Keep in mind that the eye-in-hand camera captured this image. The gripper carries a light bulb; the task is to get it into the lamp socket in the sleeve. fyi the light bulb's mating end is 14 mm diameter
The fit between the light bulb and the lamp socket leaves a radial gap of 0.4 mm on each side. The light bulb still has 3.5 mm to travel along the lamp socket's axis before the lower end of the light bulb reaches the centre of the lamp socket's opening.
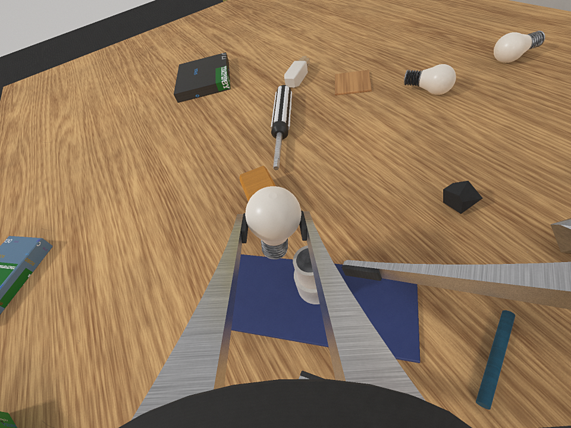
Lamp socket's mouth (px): (310, 259)
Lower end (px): (274, 248)
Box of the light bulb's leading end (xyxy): [262, 238, 287, 259]
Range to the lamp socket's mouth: 16.4 cm
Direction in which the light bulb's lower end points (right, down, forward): [-0.01, 0.62, 0.78]
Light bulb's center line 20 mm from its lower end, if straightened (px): (266, 225)
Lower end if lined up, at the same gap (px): (309, 256)
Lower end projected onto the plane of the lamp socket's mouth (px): (276, 252)
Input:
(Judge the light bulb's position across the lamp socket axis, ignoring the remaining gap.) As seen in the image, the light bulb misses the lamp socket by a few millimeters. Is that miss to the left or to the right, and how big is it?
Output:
To the left, 16.1 mm
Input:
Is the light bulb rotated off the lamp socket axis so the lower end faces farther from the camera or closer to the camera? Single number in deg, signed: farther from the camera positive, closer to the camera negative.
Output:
4
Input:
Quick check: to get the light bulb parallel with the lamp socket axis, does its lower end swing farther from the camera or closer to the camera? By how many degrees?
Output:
4 degrees closer
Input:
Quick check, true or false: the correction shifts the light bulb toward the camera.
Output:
True
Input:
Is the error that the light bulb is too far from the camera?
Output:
Yes
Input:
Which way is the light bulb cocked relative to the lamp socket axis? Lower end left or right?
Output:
Left
